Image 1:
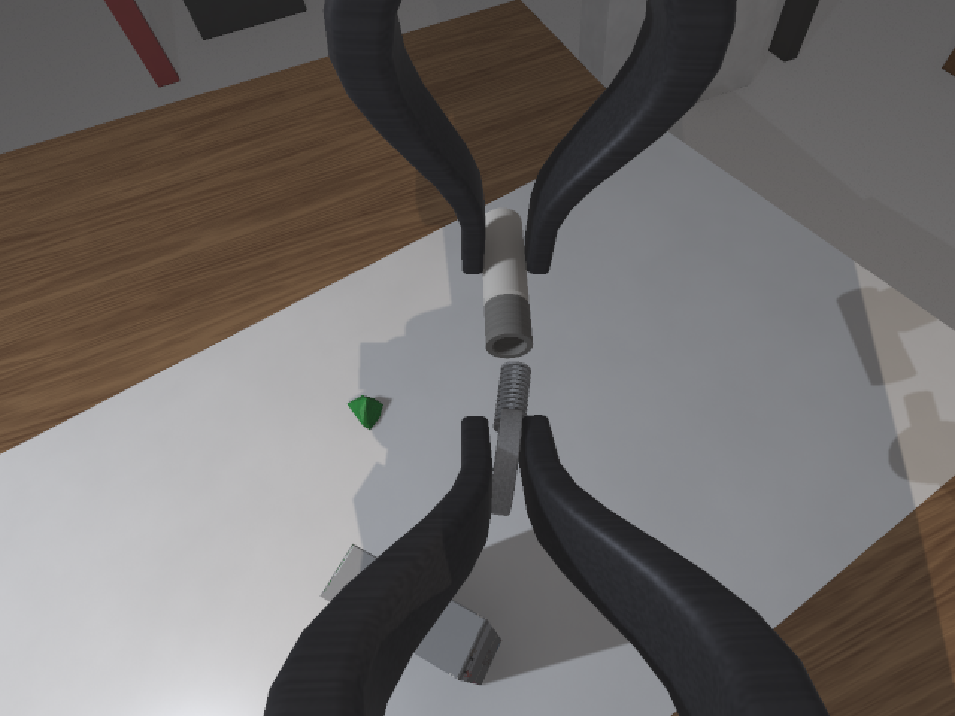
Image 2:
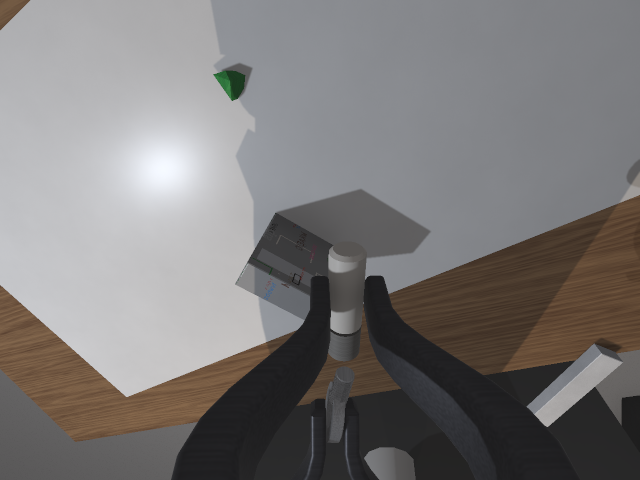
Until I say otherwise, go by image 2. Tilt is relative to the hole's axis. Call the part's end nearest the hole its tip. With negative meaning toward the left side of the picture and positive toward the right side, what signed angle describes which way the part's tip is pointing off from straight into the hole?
+9.4°

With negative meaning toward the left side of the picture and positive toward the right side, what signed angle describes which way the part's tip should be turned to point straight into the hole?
-9.4°

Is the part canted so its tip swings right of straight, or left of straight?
Right

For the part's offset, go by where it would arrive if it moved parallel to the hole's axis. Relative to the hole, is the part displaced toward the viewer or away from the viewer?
Toward the viewer

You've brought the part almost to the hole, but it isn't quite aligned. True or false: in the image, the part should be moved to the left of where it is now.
True

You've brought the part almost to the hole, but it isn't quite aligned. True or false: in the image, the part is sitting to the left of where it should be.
False

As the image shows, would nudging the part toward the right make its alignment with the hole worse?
Yes
